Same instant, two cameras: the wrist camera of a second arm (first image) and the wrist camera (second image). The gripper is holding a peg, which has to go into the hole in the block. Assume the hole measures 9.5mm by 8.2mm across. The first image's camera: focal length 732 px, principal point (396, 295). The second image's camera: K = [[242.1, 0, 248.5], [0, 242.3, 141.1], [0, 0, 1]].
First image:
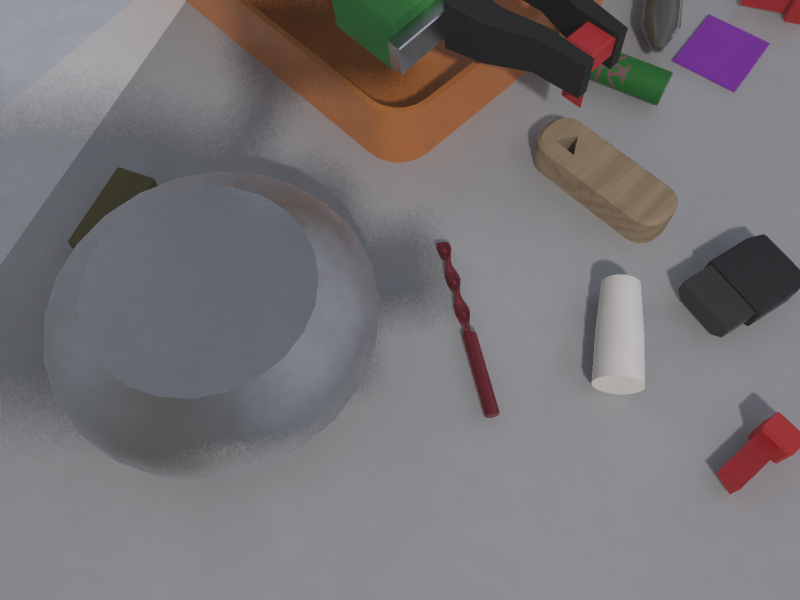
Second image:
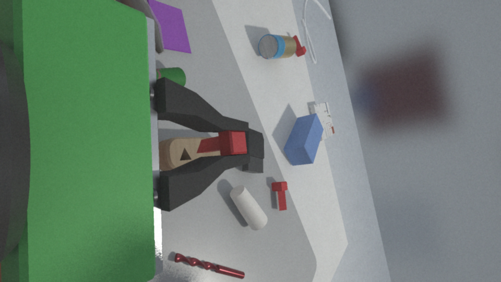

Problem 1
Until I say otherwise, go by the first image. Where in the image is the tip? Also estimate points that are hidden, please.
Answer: (575, 97)
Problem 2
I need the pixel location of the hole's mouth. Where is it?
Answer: (568, 143)
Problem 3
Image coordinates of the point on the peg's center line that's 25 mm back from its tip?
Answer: (588, 45)
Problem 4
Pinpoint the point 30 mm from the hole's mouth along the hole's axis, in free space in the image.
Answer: (586, 89)
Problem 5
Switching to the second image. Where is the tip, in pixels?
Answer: (202, 148)
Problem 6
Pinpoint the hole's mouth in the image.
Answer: (185, 155)
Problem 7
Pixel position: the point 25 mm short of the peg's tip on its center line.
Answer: (233, 142)
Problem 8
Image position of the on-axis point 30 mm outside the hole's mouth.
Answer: (218, 149)
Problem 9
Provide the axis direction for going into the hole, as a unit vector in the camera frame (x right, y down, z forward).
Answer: [-0.78, 0.16, 0.60]
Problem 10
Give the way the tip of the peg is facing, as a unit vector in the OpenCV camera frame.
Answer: [-0.77, 0.13, 0.62]
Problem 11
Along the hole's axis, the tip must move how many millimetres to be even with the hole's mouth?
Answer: 21.1 mm
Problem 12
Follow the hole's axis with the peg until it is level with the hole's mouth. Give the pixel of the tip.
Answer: (179, 153)
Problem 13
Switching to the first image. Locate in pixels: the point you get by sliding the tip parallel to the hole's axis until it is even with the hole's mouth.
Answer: (563, 135)
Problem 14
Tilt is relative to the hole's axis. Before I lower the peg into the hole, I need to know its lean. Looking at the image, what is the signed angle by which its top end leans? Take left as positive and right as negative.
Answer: 2°
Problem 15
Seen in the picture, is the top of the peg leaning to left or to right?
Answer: left
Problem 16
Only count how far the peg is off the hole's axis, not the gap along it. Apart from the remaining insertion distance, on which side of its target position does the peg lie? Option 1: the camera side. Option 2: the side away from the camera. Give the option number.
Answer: 2
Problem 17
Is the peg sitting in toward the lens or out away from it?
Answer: out
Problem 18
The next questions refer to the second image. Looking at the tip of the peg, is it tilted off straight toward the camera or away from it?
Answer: Away
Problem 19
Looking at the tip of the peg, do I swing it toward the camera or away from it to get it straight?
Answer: Toward
